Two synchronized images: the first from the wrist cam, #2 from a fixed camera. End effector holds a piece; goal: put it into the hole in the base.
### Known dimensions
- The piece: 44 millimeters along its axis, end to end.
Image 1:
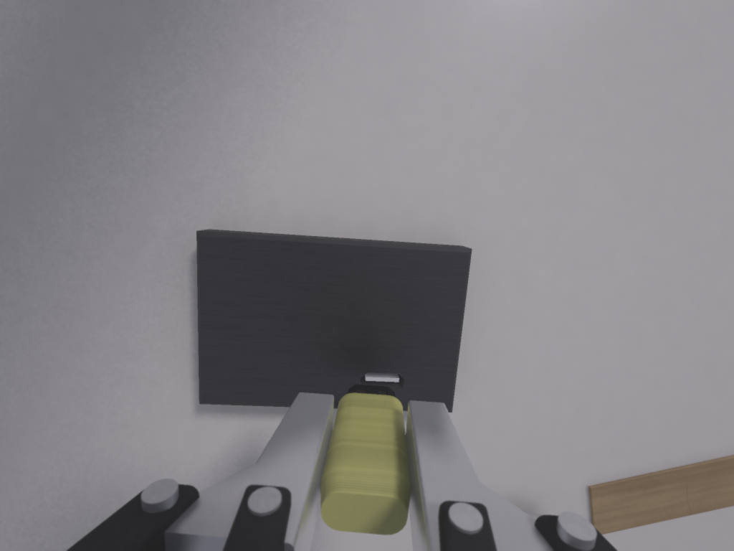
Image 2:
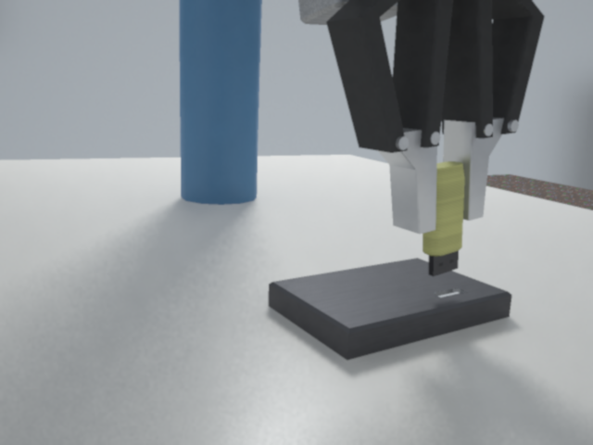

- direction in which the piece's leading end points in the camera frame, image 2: [0.05, 0.96, 0.28]
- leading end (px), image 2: (441, 271)
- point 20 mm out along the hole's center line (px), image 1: (389, 415)

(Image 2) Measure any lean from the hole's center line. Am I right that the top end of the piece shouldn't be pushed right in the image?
No

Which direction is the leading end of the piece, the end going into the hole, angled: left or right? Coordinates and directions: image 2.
right
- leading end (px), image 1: (371, 391)
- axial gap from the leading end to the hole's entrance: 9.5 mm
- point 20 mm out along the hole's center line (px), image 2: (453, 245)
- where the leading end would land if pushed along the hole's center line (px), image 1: (369, 377)
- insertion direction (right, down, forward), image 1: [-0.05, -0.18, 0.98]

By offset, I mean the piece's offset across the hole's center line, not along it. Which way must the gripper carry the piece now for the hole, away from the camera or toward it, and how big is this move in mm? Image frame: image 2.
Away from the camera, 2.5 mm.

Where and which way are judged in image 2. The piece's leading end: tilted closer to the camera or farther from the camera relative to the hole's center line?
farther

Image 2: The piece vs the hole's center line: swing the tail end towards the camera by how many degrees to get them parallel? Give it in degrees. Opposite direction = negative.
-4
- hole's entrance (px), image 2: (449, 292)
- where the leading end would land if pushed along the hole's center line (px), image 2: (439, 293)
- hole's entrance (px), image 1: (382, 380)

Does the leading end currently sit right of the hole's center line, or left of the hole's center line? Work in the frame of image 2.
left

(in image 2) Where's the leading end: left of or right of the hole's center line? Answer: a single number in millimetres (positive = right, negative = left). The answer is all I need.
-3.7
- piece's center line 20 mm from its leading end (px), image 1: (369, 432)

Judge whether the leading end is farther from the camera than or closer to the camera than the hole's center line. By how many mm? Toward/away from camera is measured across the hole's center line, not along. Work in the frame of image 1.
2.0 mm closer

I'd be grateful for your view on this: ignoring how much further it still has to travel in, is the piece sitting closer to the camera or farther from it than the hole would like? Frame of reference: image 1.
closer
